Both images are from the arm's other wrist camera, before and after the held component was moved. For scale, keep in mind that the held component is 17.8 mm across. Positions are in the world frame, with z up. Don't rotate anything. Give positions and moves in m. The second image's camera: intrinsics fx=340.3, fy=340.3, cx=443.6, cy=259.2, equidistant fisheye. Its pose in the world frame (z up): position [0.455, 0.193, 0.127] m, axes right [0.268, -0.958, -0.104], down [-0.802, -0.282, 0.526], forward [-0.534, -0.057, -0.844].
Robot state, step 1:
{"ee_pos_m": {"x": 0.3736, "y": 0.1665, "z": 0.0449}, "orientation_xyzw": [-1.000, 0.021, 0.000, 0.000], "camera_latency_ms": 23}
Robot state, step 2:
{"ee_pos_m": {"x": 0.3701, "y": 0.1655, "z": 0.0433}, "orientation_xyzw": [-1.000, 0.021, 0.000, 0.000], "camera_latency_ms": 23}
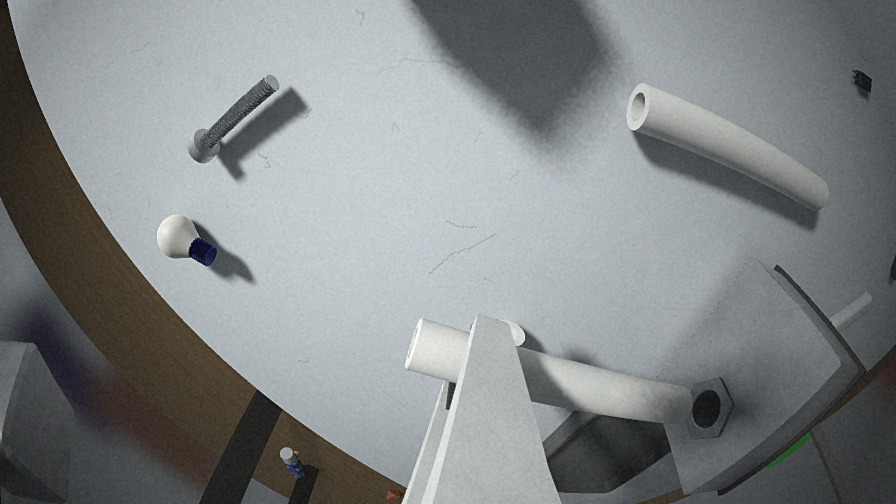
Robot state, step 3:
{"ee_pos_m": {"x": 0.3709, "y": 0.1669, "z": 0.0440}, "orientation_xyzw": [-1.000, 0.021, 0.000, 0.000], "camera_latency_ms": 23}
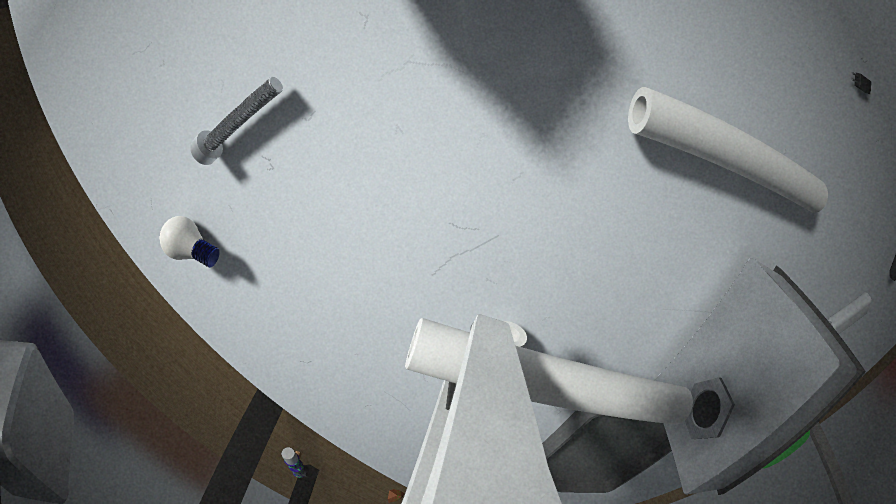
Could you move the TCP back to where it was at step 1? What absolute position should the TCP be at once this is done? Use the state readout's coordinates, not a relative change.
{"x": 0.3736, "y": 0.1665, "z": 0.0449}
